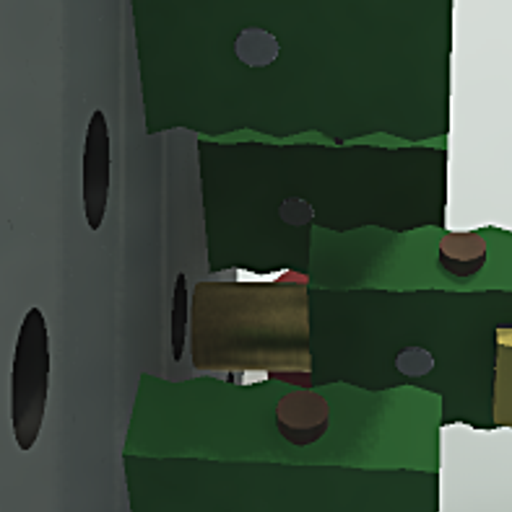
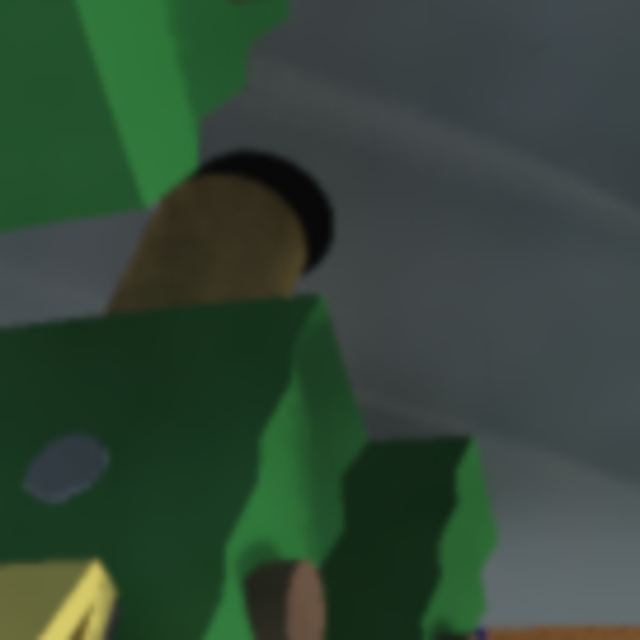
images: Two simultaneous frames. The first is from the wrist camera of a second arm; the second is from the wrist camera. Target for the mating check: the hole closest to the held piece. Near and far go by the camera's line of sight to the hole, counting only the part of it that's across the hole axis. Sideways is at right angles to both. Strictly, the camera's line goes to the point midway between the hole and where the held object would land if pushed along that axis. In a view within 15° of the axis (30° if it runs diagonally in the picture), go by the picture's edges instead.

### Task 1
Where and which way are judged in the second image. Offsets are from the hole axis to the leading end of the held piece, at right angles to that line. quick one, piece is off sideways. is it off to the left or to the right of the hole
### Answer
to the left
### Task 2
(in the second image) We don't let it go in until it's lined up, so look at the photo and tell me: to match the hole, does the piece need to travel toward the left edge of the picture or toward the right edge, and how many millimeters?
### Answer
Toward the right edge, 1.3 mm
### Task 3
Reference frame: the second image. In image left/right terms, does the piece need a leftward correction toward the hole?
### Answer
No
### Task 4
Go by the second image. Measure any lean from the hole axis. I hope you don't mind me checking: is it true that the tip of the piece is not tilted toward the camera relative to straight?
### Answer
No
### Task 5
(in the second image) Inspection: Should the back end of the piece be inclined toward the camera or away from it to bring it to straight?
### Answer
The back end should be inclined 2° toward the camera.
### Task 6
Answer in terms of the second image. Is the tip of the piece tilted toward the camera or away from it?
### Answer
toward
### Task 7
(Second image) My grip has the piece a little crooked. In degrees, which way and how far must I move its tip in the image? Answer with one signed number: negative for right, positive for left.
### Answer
-2°
